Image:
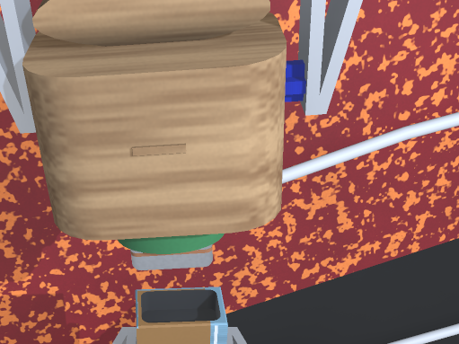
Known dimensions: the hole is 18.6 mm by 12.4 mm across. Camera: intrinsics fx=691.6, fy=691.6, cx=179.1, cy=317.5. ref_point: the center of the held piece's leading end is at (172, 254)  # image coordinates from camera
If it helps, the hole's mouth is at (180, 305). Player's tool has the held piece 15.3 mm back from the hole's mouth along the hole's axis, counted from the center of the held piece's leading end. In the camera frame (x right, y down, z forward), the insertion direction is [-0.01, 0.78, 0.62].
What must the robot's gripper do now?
Swing the held piece's tail end 4° to the right, pivoting on its tip. Twist it 4° anticlockwise, as seen from its tail end. Shift the held piece 1.8 mm to the right and 1.3 mm further from the camera. Then guide it straight in.
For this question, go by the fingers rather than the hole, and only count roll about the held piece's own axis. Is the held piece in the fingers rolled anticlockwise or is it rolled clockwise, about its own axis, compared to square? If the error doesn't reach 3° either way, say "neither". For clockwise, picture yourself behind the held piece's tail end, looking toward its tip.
neither
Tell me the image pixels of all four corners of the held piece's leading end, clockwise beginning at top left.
(136, 243), (209, 239), (211, 266), (134, 270)
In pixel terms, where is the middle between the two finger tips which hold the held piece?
(172, 111)
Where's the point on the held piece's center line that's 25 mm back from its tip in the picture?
(164, 151)
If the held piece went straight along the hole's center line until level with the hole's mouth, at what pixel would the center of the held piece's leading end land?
(172, 308)
